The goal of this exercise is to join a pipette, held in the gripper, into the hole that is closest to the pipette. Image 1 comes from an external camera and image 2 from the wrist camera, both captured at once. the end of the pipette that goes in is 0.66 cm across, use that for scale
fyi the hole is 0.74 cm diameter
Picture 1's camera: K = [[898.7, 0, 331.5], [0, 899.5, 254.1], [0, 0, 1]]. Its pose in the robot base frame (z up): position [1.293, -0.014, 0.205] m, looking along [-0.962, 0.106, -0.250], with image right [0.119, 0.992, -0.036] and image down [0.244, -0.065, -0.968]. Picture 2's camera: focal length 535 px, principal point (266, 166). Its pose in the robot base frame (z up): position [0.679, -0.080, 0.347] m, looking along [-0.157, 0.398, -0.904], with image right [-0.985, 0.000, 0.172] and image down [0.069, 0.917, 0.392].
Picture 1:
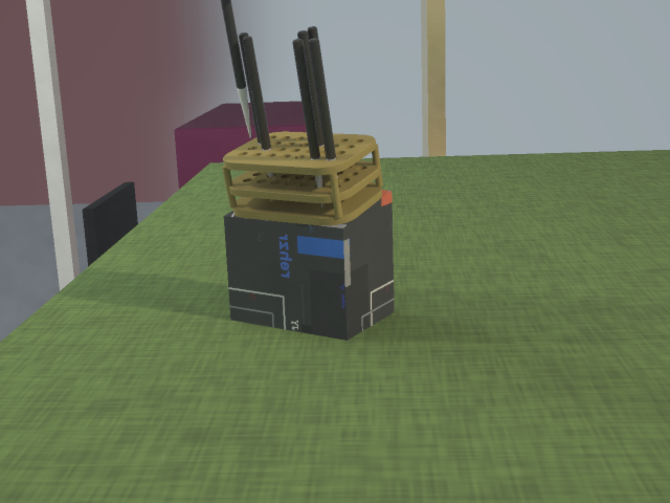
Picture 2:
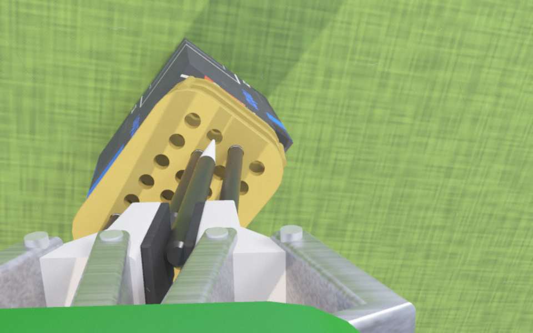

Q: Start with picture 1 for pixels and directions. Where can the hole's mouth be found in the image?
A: (252, 148)
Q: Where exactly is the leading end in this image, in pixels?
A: (250, 137)
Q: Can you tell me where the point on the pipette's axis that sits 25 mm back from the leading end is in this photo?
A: (244, 102)
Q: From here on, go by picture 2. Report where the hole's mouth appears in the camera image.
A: (214, 136)
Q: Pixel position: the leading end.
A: (213, 141)
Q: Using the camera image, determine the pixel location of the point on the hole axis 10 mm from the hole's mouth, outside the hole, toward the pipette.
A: (212, 142)
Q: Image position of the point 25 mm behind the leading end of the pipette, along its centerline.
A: (208, 156)
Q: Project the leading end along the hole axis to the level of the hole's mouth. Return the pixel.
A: (214, 136)
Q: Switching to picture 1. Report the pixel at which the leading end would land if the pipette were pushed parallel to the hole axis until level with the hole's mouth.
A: (252, 148)
